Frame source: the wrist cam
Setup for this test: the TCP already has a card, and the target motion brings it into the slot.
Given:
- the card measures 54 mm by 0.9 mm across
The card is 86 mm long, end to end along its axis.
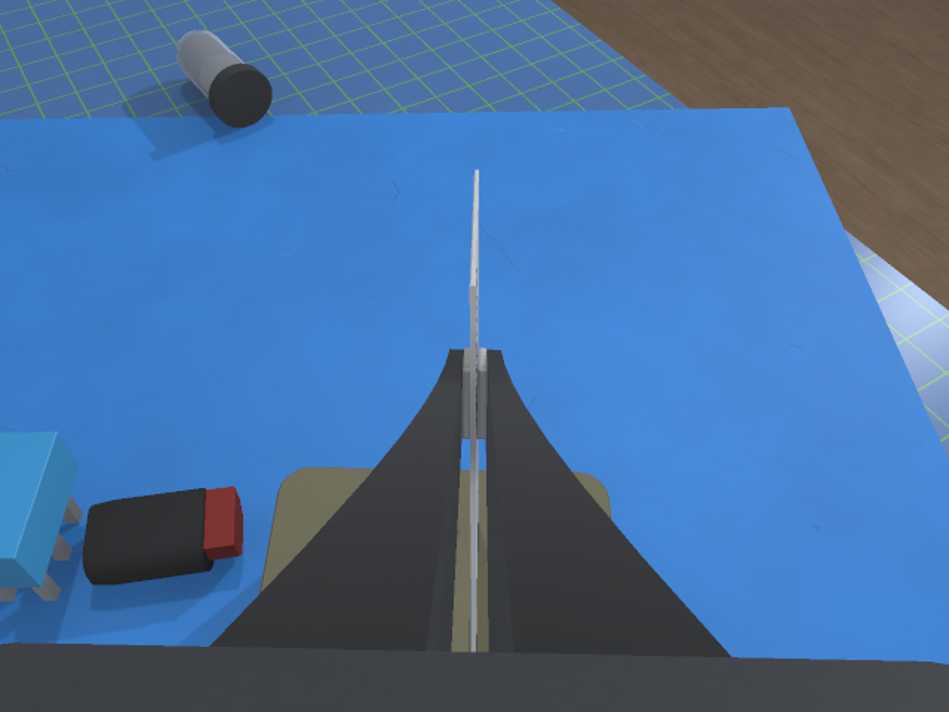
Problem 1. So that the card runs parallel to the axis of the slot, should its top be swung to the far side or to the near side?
Near side
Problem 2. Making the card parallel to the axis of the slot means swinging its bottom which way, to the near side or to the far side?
Far side
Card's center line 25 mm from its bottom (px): [474, 497]
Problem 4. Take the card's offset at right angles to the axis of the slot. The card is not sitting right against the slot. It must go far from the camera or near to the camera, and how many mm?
Far from the camera, by 4.2 mm.
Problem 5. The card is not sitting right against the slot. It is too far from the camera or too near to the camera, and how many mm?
Too near to the camera, by 4.2 mm.
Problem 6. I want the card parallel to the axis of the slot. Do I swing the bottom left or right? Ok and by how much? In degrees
Left, 1 degree
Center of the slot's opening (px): [473, 592]
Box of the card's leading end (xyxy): [471, 510, 478, 682]
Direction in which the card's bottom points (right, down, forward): [0.00, 0.87, 0.50]
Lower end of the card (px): [474, 586]
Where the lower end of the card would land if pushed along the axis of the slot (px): [474, 609]
